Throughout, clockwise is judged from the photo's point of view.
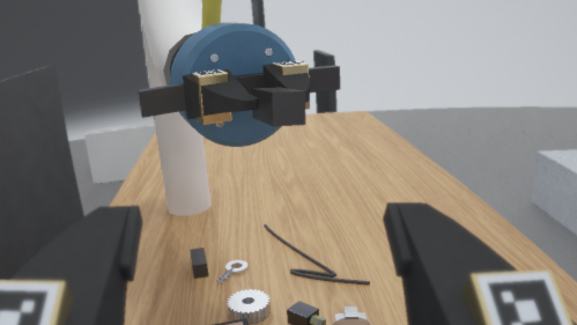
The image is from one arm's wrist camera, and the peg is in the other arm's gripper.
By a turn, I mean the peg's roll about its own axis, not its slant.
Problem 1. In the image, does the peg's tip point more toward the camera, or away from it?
Toward
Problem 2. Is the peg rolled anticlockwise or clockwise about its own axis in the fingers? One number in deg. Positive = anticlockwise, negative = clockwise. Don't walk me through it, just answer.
-4
